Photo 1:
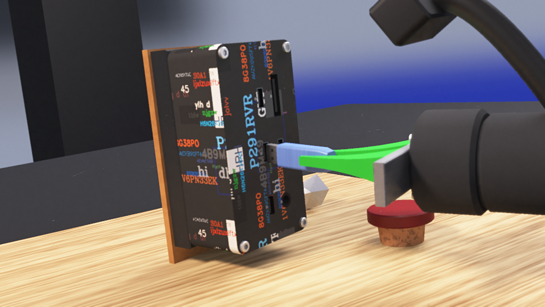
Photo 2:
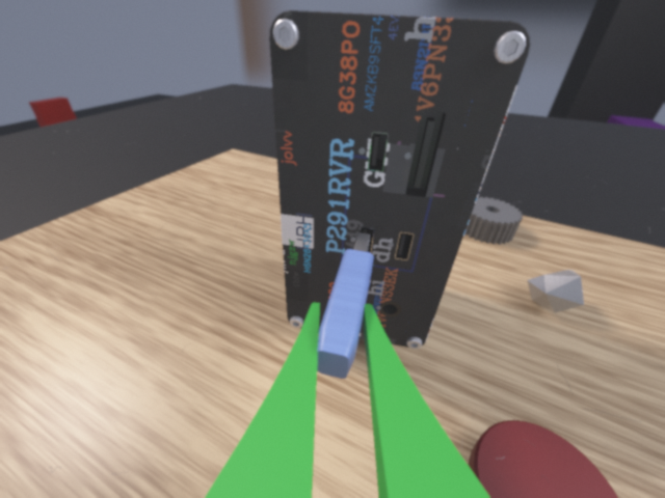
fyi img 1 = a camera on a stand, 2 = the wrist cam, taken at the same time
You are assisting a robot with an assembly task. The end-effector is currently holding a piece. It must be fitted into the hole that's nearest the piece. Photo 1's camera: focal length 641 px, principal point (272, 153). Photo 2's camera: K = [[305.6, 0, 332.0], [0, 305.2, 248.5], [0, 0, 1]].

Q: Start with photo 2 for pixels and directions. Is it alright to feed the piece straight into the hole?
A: Not yet. Swing the piece's rear end 2 degrees right and 4 degrees closer to the camera, pivoting on its tip. Shift the piece 0.9 mm right. Then guide it straight in.
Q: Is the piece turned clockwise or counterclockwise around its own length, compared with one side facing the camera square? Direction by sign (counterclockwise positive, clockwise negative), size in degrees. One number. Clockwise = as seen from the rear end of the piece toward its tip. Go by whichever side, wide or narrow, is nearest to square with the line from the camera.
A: 6
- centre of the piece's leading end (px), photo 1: (268, 153)
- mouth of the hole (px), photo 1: (266, 152)
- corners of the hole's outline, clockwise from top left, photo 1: (262, 143), (267, 142), (269, 160), (264, 162)
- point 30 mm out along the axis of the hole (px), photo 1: (301, 153)
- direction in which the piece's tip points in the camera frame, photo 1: [-0.72, -0.09, 0.68]
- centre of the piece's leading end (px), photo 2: (362, 245)
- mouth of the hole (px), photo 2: (365, 241)
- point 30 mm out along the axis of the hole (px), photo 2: (357, 292)
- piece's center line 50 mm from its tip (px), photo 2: (334, 357)
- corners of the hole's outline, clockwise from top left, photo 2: (361, 227), (373, 228), (370, 254), (358, 252)
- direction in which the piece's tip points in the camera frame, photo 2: [0.23, -0.61, 0.76]
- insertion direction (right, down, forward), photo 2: [0.18, -0.57, 0.80]
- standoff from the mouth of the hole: 3.0 mm
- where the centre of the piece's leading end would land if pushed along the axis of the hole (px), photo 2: (363, 241)
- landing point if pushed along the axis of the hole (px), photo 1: (265, 152)
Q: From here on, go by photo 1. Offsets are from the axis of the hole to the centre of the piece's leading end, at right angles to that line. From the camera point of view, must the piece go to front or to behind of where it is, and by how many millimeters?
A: To behind, 0.9 mm
